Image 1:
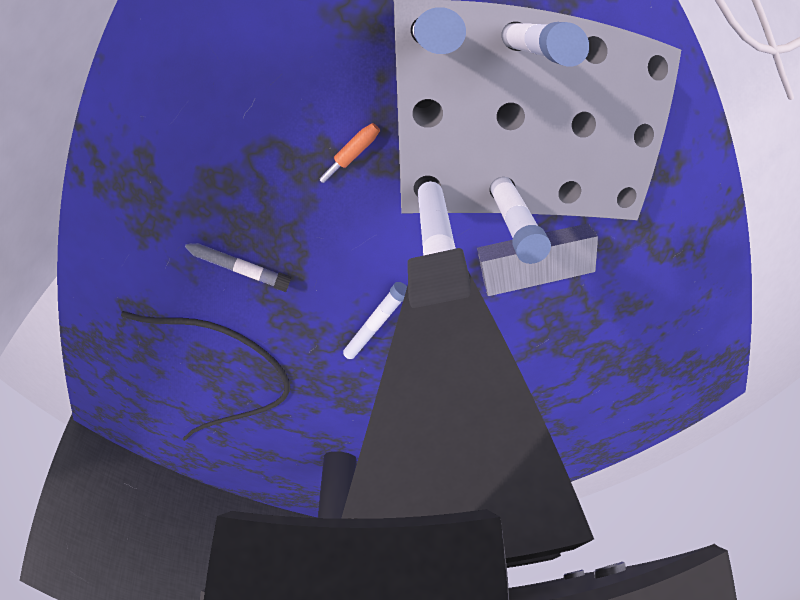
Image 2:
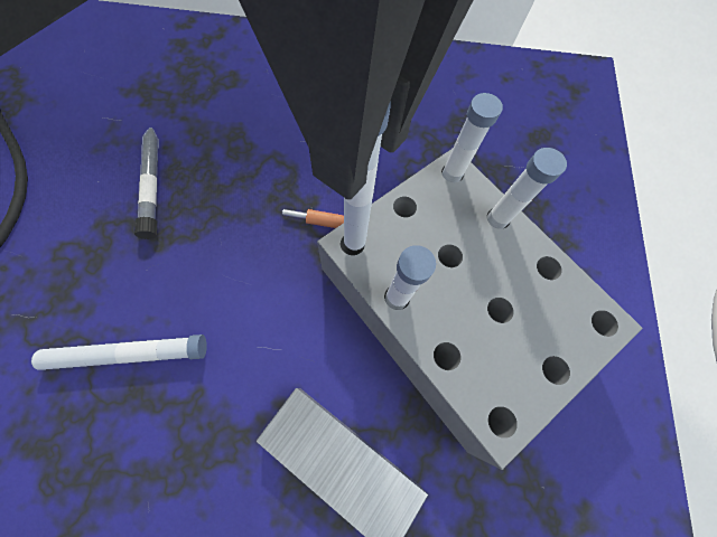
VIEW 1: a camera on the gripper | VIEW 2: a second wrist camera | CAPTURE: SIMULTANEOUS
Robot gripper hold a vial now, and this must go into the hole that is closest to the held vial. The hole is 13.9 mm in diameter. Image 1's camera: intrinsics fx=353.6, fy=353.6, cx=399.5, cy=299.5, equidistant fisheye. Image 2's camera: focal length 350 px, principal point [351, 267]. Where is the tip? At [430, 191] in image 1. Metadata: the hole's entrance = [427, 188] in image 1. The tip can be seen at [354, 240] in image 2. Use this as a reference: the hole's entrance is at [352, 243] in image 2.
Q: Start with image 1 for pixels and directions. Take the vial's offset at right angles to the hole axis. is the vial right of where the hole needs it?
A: yes
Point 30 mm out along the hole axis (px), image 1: [432, 218]
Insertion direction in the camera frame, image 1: [0.00, -0.69, 0.72]
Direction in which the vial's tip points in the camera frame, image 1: [0.00, -0.69, 0.72]
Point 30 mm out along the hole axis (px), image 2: [354, 219]
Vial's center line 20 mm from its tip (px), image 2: [356, 223]
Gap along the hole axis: 0.0056 m
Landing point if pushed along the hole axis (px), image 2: [354, 244]
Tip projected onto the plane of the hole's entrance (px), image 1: [429, 187]
